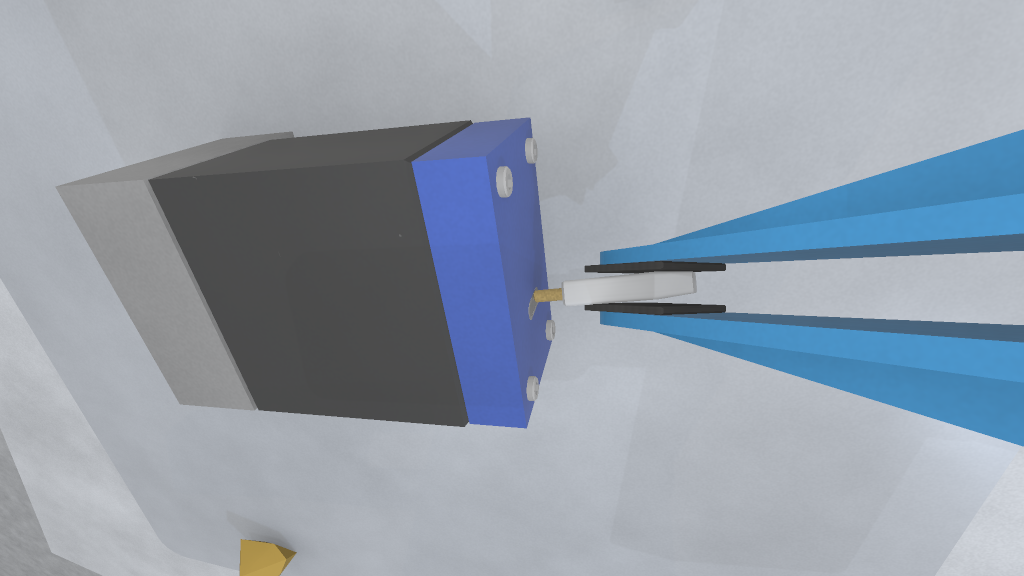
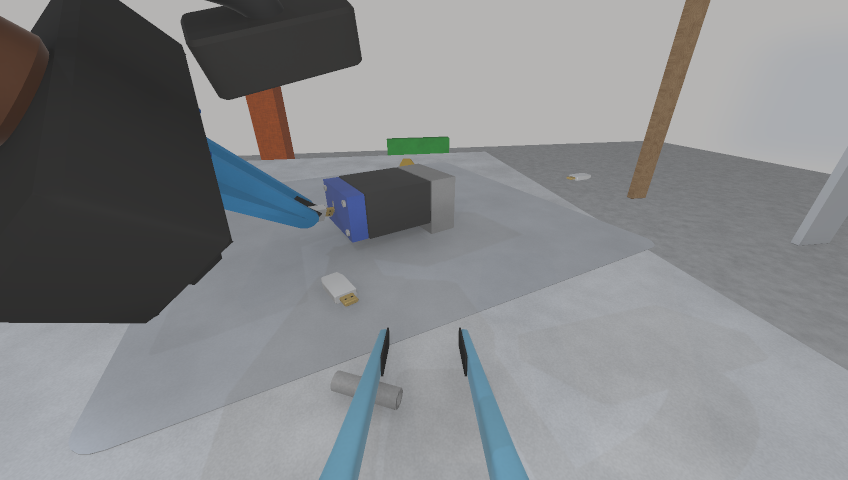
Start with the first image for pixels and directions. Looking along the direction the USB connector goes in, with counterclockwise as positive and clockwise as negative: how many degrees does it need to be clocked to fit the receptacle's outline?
28°

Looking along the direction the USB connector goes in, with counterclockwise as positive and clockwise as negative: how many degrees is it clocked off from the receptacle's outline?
-28°

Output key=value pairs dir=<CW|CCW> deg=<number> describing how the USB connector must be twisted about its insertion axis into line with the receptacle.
dir=CCW deg=28

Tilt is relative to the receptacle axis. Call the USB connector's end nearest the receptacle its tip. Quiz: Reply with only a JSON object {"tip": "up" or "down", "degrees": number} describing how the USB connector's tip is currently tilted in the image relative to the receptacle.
{"tip": "down", "degrees": 5}

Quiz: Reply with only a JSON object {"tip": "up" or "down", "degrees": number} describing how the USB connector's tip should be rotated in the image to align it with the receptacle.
{"tip": "up", "degrees": 5}

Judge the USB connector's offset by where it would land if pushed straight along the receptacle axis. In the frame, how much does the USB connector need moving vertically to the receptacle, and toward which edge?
1.5 mm, toward the bottom edge

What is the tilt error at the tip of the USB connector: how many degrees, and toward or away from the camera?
9° away from the camera

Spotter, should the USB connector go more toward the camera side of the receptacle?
Yes

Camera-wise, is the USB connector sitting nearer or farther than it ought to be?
farther
